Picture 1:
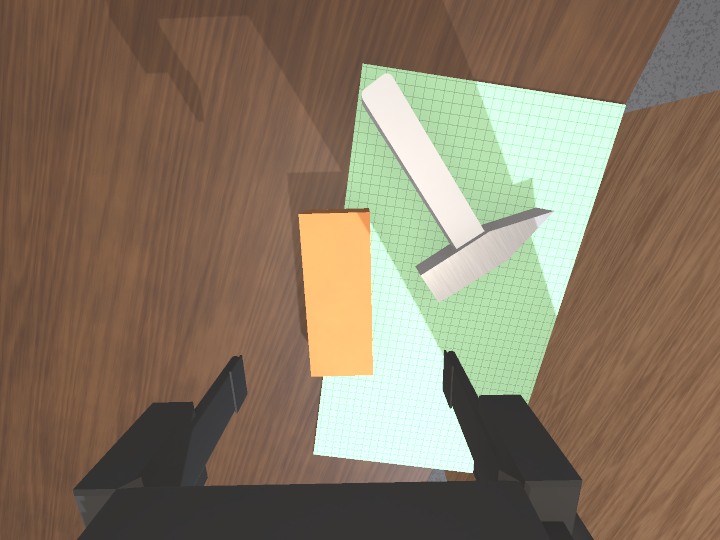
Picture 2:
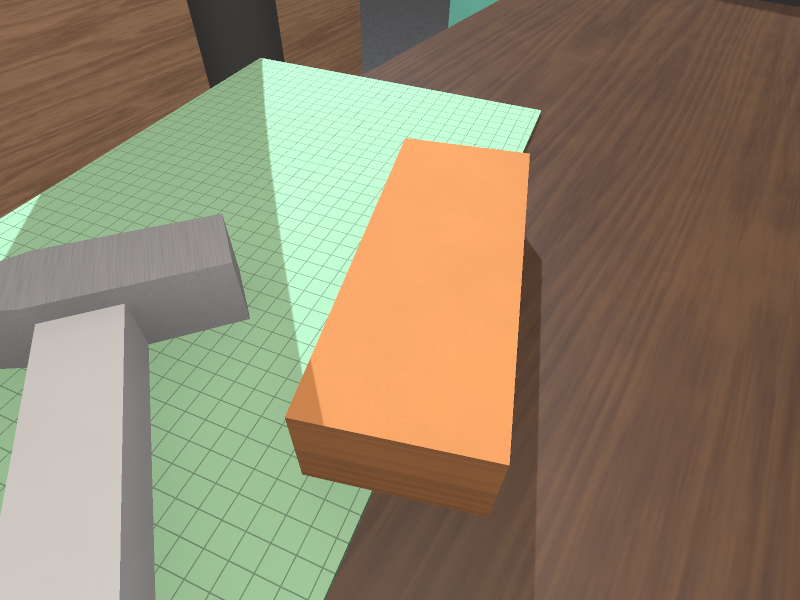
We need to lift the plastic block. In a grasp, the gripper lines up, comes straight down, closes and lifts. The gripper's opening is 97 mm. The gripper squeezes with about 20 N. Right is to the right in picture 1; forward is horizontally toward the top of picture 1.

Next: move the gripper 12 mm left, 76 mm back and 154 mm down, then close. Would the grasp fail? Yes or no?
No

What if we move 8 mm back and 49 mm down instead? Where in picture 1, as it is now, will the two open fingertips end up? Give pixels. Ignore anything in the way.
(272, 341) and (424, 337)

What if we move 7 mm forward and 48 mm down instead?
(270, 320) and (425, 316)

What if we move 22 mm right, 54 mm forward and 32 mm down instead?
(296, 253) and (476, 247)

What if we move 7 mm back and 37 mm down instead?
(267, 349) and (427, 345)
